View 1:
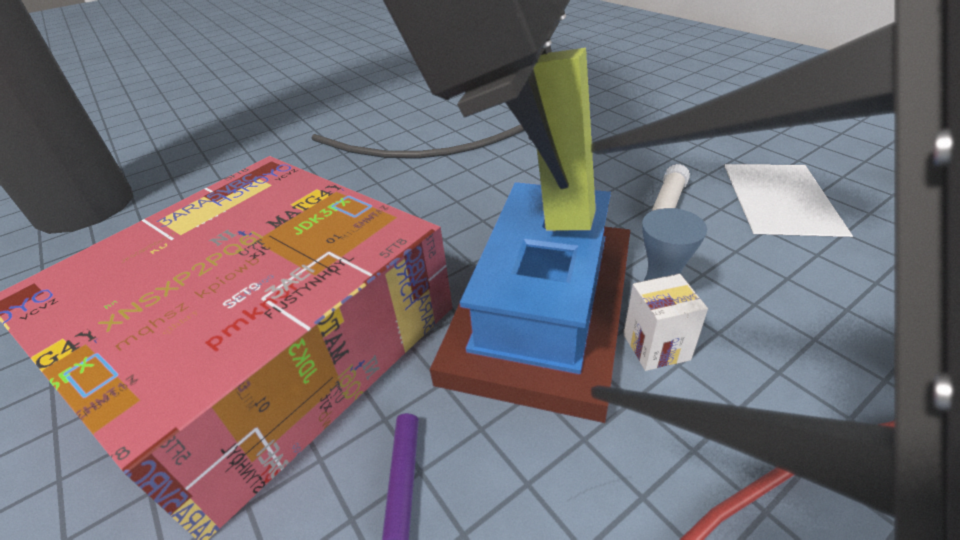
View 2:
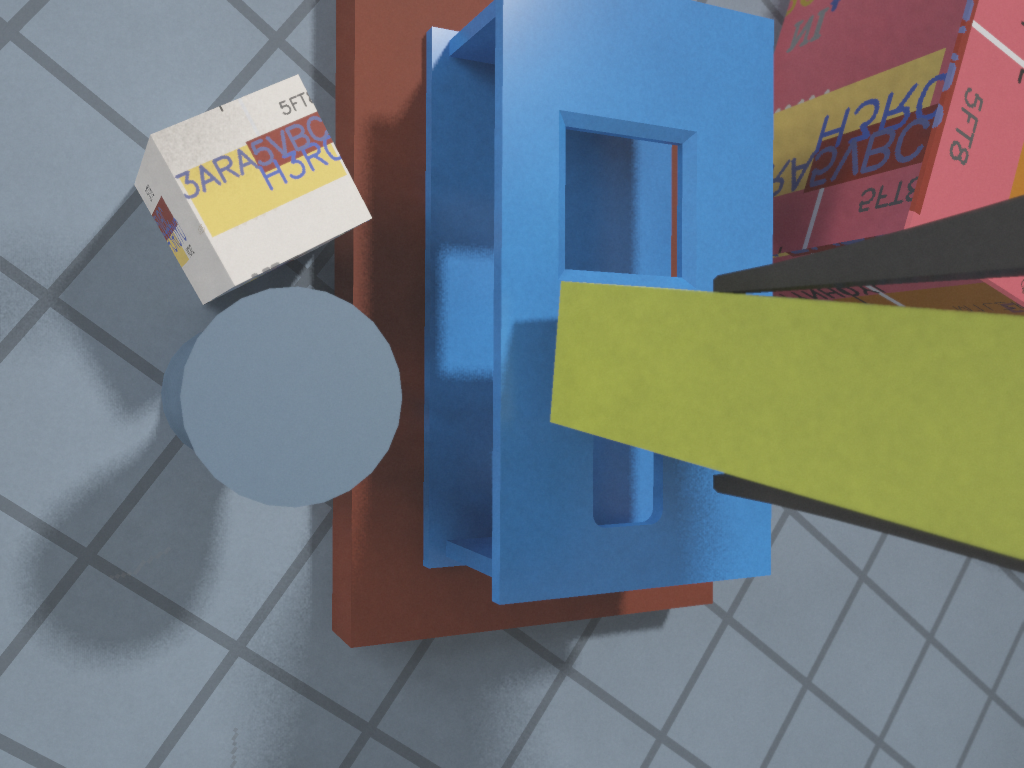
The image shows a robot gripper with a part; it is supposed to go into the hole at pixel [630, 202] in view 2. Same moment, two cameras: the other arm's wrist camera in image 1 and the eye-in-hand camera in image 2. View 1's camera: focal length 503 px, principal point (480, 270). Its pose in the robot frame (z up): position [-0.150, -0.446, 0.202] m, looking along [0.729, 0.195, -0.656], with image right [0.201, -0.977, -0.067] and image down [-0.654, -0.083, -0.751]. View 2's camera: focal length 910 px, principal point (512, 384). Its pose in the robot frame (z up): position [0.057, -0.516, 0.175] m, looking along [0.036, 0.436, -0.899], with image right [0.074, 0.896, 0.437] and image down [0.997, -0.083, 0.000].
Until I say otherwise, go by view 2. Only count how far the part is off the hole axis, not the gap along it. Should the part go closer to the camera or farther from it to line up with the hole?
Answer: Farther
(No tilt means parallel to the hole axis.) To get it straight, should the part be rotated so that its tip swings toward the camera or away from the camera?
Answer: Away from the camera
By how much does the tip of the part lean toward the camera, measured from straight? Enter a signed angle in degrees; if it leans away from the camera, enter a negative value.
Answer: 7°
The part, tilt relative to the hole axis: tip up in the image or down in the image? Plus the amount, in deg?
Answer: Up, 10°
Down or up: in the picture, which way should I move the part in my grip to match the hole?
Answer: up
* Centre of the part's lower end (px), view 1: (571, 220)
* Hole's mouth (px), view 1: (545, 259)
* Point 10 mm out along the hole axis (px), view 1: (545, 243)
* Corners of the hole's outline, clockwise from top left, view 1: (526, 241), (574, 247), (566, 279), (515, 272)
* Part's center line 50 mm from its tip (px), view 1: (562, 120)
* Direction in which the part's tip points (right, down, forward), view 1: [0.17, 0.85, 0.51]
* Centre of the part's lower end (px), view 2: (608, 352)
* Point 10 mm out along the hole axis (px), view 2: (665, 191)
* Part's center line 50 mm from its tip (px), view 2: (897, 402)
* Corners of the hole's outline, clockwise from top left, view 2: (569, 123), (687, 141), (686, 276), (569, 268)
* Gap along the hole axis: 0.61 cm
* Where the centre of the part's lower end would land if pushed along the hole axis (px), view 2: (588, 353)
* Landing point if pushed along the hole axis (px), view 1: (570, 230)
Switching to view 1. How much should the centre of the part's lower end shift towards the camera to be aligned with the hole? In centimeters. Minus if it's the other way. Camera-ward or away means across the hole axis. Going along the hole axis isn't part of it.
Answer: +2.40
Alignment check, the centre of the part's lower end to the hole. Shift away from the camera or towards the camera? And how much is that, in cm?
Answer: Towards, 2.40 cm
